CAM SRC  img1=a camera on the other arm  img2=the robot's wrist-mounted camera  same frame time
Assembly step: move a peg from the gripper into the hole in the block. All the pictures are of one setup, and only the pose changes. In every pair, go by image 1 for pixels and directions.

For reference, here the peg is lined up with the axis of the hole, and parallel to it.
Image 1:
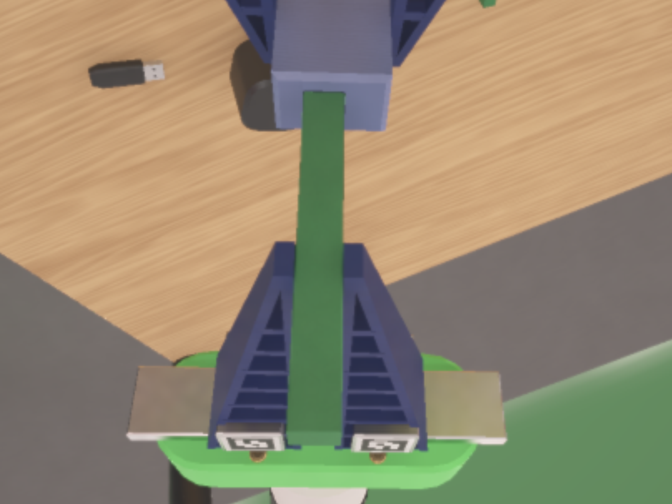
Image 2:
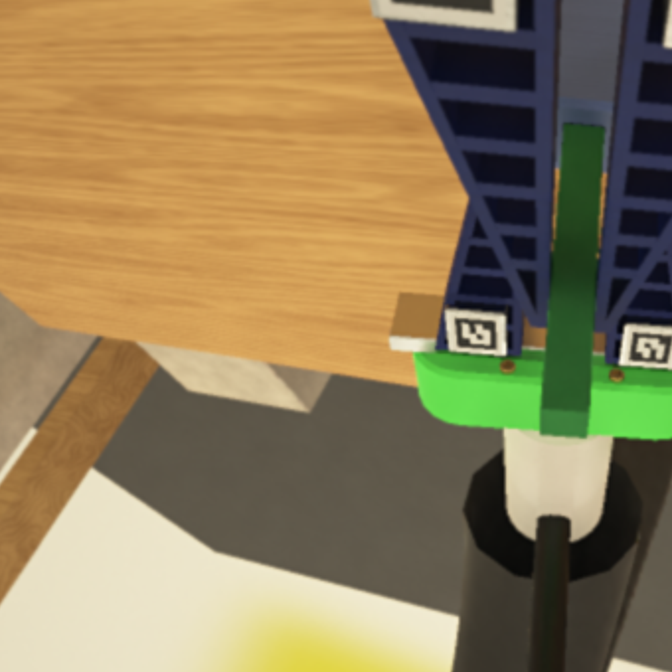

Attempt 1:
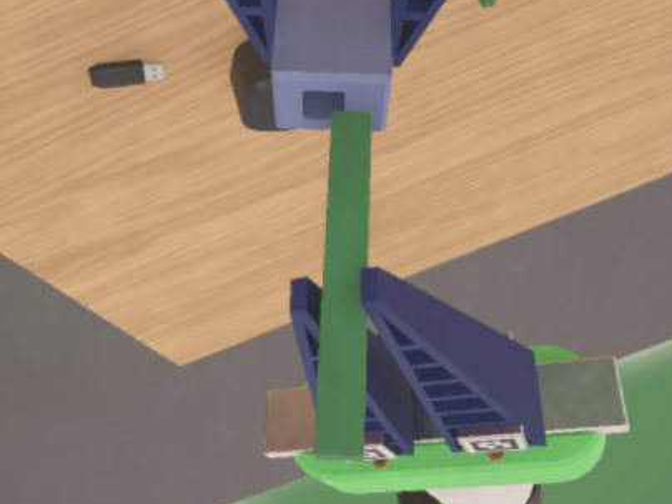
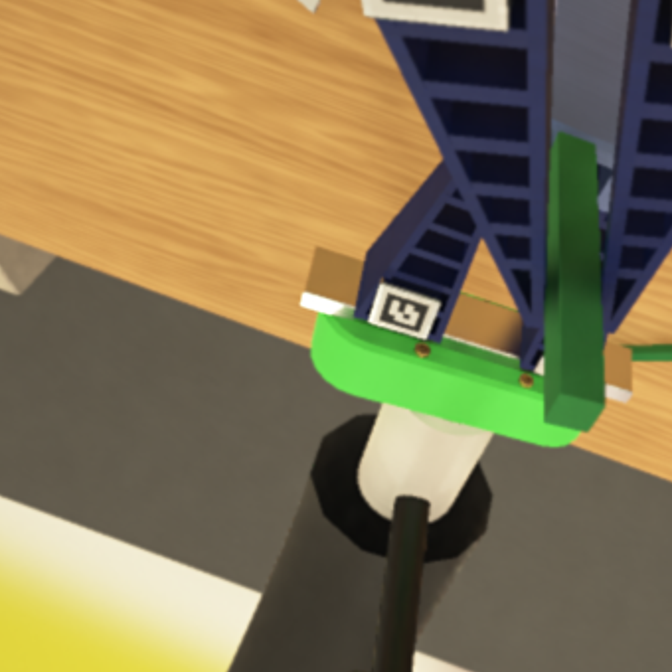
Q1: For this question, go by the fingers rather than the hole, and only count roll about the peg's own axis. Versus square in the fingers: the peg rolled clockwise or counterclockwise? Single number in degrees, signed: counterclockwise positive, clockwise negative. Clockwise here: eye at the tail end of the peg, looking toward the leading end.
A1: -18
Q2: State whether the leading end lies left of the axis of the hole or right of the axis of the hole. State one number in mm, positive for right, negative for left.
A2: 6.3
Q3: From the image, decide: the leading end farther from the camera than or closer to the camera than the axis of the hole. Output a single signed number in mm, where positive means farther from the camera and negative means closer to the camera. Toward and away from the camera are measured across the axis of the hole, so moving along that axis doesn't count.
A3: 4.7
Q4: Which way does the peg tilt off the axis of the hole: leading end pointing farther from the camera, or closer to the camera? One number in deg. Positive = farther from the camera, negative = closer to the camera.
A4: -7
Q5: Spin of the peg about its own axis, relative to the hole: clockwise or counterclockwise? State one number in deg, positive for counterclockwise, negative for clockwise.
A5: 2
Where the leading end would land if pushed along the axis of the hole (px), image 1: [351, 120]
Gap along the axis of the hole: 0.8 mm
